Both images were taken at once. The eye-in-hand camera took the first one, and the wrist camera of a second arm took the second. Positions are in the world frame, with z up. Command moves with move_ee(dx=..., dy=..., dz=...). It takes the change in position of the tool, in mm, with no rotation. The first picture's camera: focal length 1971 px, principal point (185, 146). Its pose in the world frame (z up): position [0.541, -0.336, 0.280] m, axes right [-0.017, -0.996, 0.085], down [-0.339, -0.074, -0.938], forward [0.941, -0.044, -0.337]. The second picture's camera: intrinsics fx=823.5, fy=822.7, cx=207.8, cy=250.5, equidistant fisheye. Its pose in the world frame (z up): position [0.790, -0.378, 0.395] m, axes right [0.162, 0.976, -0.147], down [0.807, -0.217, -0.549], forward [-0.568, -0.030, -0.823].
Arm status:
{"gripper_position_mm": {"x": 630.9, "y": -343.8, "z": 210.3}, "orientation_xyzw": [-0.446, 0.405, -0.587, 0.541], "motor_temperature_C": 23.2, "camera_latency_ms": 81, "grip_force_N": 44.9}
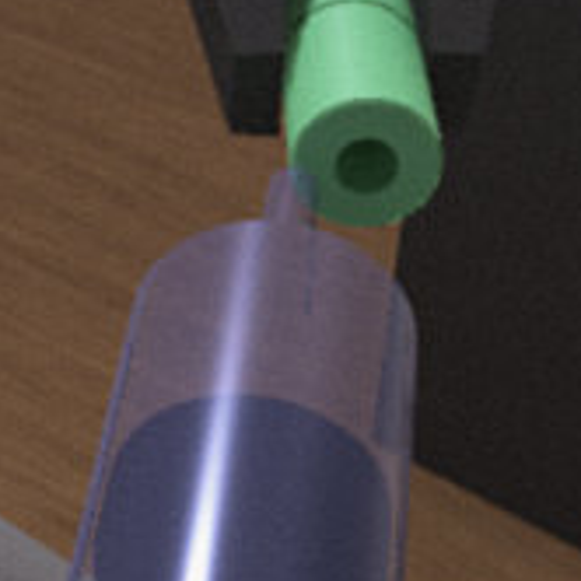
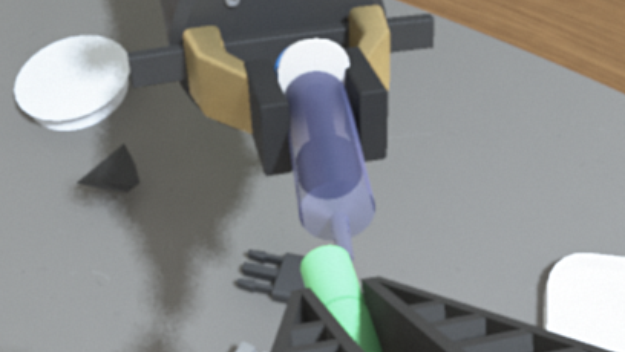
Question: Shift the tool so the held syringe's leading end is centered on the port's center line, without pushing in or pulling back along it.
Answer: move_ee(dx=-0.3, dy=-5.5, dz=1.6)
